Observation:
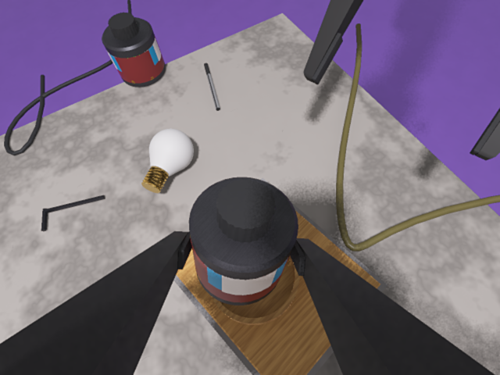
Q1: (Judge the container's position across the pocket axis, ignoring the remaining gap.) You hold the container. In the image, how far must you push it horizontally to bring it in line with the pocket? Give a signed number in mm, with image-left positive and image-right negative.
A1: -7.2 mm

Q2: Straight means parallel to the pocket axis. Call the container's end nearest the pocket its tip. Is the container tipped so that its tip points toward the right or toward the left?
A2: Its tip points toward the left.

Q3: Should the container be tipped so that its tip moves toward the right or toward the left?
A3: Its tip should move toward the right.

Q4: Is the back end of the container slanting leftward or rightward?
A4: It slants rightward.

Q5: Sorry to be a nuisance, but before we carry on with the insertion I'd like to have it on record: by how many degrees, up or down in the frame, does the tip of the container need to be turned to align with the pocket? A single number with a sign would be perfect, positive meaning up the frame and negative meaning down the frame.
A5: +9°

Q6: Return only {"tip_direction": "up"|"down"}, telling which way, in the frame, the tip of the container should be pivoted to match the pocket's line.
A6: {"tip_direction": "up"}

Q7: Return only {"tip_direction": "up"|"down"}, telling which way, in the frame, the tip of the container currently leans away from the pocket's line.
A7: {"tip_direction": "down"}

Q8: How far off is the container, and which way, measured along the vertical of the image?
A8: 3.2 mm toward the top

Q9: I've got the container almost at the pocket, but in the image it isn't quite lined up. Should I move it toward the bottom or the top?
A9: bottom

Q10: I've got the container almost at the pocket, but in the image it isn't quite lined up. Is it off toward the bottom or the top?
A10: top
